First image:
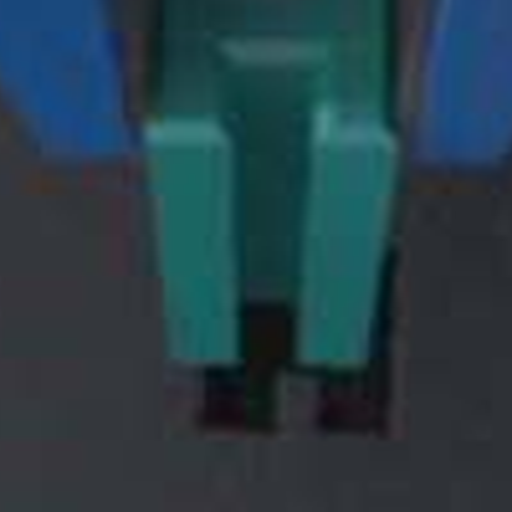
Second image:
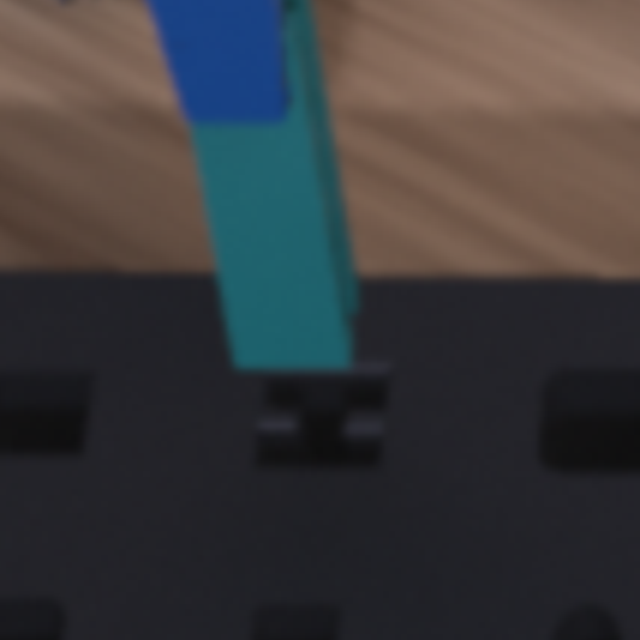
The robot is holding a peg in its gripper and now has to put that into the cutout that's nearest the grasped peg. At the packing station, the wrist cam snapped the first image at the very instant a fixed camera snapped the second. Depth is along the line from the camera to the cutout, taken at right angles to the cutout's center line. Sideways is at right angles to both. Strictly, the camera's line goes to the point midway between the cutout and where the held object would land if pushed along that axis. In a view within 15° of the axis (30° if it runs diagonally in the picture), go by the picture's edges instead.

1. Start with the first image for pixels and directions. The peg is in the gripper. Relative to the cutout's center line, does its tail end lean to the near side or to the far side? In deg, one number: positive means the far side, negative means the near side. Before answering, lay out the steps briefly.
Lower end at (269,274)
30 mm back along its center line: (273,114)
If it were straight, that would be at (196,115)
The difference has a component of 30.0 px to the near side
At about 19.79 px/mm, that's 30.0 / 19.79 = 1.5 mm
Its tail end leans asin(1.5 / 30) = 3° that way, so its lower end points to the far side
=> -3
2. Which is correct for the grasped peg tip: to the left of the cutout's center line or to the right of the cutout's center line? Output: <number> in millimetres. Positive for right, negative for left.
-0.1
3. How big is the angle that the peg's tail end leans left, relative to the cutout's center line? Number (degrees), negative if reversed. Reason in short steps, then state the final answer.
Lower end at (269,274)
30 mm back along its center line: (273,114)
If it were straight, that would be at (196,115)
The difference has a component of 69.6 px right
At about 20.84 px/mm, that's 69.6 / 20.84 = 3.3 mm
Its tail end leans asin(3.3 / 30) = 6° that way, so its lower end points left
=> -6
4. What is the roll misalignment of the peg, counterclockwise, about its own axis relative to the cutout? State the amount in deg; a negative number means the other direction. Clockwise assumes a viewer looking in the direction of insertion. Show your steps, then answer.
Across its lower end, its midline runs from (188,273) to (351,275)
Matched to the cutout, that would run from (188,271) to (351,278)
So it's rolled about 1° counterclockwise
=> 1
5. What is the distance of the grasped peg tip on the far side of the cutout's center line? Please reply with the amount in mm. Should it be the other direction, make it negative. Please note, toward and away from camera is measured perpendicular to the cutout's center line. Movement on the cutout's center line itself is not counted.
0.4
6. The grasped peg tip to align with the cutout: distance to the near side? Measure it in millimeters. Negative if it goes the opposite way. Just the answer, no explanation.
0.4
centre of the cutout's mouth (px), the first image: (300,335)
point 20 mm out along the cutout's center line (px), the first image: (261,251)
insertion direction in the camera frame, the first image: [0.14, 0.16, 0.98]
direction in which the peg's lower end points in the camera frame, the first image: [0.02, 0.16, 0.99]
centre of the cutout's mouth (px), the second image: (321,416)
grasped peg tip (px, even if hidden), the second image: (299,333)
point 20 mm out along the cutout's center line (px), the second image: (293,290)
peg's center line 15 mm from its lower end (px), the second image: (279,220)
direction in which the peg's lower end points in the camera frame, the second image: [-0.03, 0.65, 0.76]
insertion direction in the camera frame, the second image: [-0.03, 0.55, 0.84]
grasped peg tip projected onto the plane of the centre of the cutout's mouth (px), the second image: (318,419)
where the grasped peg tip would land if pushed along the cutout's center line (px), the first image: (295,330)
